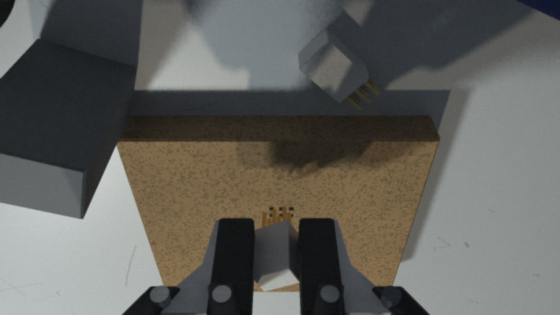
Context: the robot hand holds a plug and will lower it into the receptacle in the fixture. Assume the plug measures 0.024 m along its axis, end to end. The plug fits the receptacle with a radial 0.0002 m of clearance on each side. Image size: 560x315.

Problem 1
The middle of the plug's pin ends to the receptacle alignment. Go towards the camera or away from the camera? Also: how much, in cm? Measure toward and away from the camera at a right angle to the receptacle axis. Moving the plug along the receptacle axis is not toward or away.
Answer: Away, 1.12 cm
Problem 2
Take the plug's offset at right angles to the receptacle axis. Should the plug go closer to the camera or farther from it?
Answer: Farther
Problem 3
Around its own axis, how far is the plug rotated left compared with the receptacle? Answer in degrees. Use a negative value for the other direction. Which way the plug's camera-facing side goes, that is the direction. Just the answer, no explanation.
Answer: +25.2
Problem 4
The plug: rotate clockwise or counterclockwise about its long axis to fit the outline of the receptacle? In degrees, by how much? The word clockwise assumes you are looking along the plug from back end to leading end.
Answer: Clockwise, 25.2°
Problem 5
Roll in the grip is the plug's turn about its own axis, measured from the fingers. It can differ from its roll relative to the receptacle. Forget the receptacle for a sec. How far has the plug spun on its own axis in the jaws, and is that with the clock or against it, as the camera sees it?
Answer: 25.2 degrees against the clock
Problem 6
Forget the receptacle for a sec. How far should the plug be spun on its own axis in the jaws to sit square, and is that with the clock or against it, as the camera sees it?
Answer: 25.2 degrees with the clock
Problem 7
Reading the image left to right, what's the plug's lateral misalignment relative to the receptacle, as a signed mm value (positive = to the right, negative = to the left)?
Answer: -1.6 mm
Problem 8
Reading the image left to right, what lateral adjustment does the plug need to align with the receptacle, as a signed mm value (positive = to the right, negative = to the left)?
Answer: +1.6 mm
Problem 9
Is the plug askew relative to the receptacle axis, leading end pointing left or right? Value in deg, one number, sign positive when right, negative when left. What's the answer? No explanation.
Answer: 0.0
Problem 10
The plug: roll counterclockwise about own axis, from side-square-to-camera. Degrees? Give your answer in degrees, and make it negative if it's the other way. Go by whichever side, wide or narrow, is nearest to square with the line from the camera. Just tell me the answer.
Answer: +25.8
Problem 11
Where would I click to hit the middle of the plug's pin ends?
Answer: [276, 213]
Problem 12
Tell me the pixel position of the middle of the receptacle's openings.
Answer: [281, 212]
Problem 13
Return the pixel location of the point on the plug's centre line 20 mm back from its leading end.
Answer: [276, 266]
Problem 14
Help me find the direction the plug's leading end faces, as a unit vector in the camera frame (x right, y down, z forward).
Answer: [0.00, -0.67, 0.75]
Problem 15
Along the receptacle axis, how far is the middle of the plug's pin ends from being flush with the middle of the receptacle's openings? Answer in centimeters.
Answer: 1.02 cm
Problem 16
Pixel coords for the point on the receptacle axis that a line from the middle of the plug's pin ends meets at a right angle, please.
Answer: [281, 235]
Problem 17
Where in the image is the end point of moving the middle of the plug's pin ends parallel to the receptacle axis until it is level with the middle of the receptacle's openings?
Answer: [276, 190]
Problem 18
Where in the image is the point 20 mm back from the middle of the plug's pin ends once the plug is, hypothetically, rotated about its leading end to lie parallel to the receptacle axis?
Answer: [276, 266]
